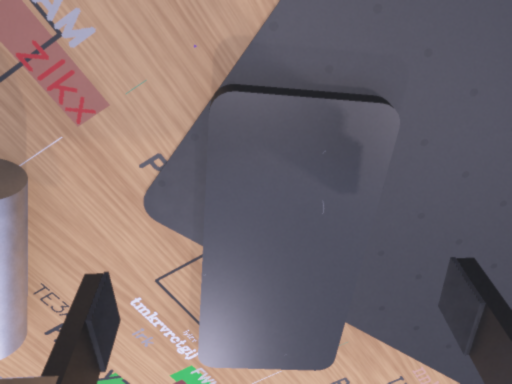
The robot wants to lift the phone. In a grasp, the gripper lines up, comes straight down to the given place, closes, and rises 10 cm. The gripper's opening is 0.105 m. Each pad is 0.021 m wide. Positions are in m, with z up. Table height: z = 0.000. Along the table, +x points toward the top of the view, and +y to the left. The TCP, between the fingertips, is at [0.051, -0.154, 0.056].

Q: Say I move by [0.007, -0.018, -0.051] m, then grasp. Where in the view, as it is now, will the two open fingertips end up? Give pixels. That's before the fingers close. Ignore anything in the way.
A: [185, 192] and [440, 183]

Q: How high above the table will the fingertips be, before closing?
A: 0.005 m

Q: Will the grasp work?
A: Yes.
